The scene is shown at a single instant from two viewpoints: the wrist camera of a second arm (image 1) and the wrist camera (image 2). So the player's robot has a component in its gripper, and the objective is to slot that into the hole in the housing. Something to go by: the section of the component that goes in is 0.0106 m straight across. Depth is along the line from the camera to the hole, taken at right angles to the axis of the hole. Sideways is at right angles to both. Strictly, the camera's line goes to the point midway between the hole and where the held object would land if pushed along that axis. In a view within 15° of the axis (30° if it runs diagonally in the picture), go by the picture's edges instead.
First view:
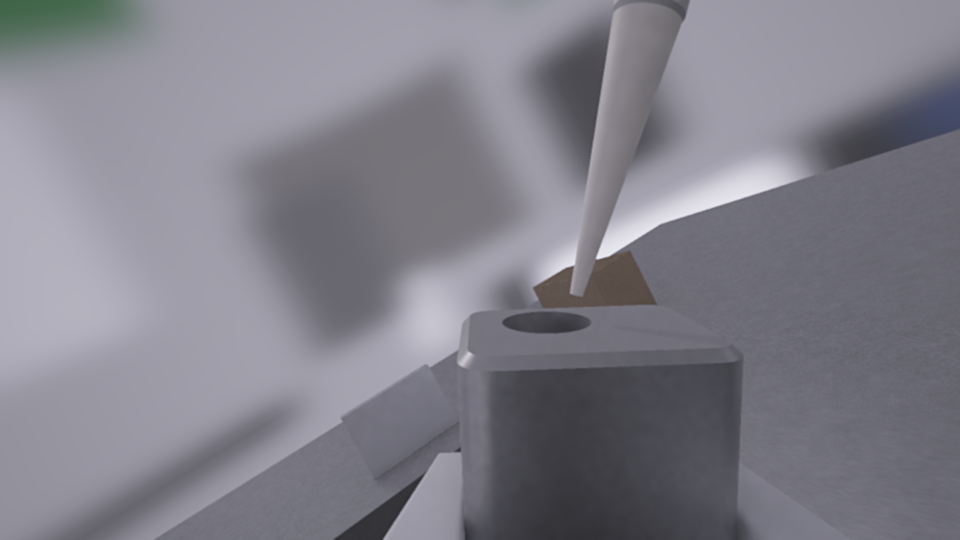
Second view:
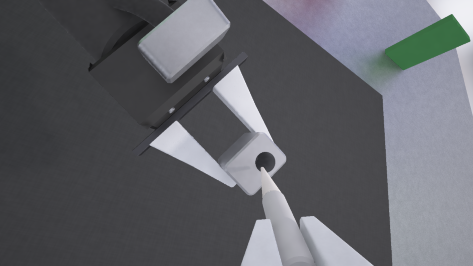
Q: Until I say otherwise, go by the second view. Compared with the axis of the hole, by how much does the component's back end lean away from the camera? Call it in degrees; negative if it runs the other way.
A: -4
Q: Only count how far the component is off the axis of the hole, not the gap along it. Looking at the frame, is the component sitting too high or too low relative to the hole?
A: Too low
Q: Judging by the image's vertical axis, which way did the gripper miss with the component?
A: Down
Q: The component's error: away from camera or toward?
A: Toward the camera.
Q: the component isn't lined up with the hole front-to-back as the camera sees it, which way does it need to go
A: back, away from the camera
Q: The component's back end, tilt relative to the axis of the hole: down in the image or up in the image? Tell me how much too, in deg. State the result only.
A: Down, 15°
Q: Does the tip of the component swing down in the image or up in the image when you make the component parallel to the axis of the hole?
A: Down
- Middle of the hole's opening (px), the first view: (546, 321)
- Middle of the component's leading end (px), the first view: (576, 294)
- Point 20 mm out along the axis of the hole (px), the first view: (544, 201)
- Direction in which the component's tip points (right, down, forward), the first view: [-0.23, 0.97, 0.10]
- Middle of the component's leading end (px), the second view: (262, 168)
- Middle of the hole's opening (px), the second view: (265, 162)
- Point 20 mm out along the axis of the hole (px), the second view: (275, 165)
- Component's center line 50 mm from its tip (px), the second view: (275, 205)
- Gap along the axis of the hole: 4 mm
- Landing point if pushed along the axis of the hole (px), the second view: (260, 167)
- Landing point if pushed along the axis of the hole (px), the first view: (576, 320)
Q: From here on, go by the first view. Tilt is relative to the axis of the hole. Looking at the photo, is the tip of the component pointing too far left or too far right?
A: It's pointing too far left.
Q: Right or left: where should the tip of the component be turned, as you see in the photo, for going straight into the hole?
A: right
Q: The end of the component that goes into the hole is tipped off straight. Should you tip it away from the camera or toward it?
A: away
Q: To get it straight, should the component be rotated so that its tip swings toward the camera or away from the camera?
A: Away from the camera
